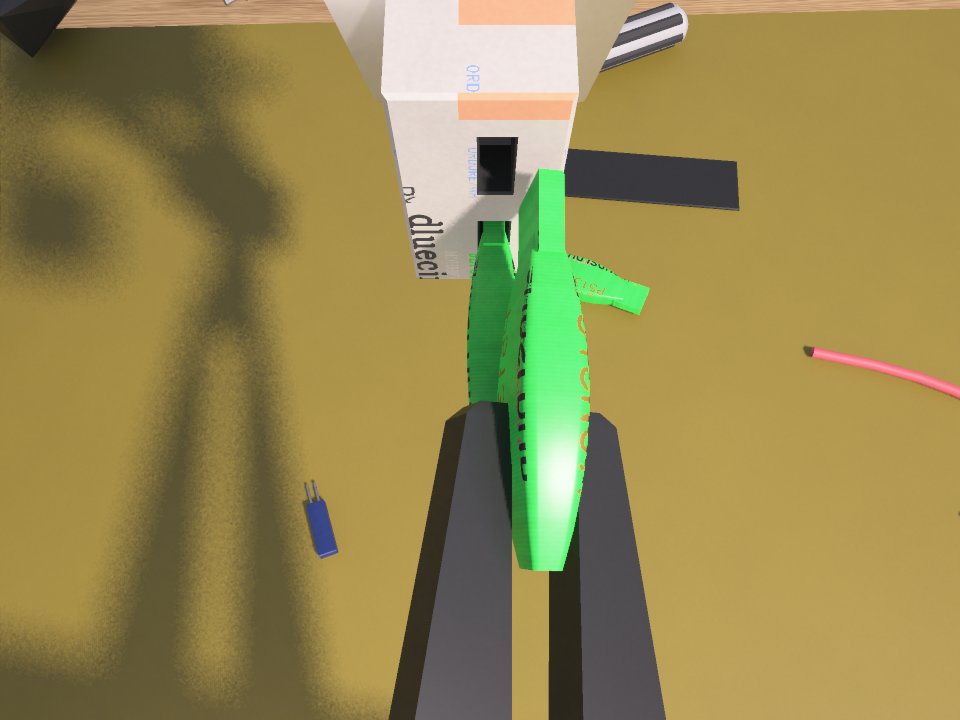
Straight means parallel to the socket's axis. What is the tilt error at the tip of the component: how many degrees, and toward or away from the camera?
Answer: 4.2° toward the camera
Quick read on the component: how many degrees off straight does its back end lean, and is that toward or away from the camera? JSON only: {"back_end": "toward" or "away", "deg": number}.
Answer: {"back_end": "away", "deg": 4.2}
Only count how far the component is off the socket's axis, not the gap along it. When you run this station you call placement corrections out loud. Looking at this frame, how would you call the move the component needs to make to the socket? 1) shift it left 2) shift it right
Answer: 1
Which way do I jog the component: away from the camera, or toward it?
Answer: toward
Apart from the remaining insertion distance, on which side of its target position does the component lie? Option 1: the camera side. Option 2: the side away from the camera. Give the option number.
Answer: 2
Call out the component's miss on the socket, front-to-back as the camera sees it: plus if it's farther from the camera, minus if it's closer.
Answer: +1.2 mm
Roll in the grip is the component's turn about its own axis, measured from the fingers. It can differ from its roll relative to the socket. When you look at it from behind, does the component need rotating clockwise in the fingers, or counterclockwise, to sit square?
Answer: clockwise
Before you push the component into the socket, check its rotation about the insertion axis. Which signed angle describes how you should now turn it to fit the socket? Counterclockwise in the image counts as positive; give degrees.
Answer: +9.6°
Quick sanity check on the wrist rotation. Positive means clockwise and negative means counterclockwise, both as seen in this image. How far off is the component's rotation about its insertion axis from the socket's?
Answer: 9.6°
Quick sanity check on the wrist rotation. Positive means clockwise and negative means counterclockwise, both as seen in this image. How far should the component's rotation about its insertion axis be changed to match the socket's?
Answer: -9.6°
